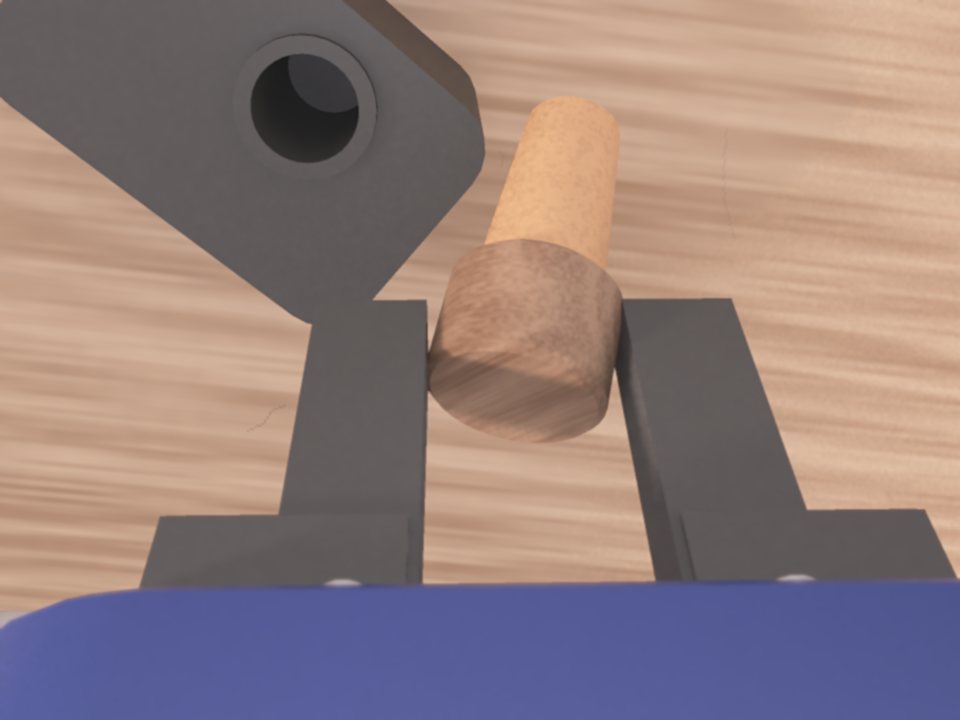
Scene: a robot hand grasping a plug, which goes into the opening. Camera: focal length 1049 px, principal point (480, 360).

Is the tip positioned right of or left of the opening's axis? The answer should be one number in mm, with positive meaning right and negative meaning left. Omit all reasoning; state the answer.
40
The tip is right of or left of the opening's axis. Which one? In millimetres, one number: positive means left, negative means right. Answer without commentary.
-40
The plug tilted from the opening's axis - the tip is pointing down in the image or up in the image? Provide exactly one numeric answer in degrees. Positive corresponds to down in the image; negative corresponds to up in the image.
-33.4
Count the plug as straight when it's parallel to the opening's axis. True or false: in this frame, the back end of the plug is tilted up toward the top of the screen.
False
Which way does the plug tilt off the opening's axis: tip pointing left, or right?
Right
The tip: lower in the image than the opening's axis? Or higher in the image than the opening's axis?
Lower
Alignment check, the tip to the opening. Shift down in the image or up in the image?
Up
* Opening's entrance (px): (304, 109)
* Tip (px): (573, 132)
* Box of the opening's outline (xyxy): [250, 53, 359, 163]
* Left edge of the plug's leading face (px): (526, 124)
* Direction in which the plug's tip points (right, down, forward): [0.21, -0.83, 0.52]
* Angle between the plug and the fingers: 22.9°
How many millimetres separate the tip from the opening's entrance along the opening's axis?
Hard to tell when looking along the axis: about 0 to 18 mm. A look from the side would settle it.
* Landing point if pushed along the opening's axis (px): (562, 113)
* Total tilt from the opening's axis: 36.7°
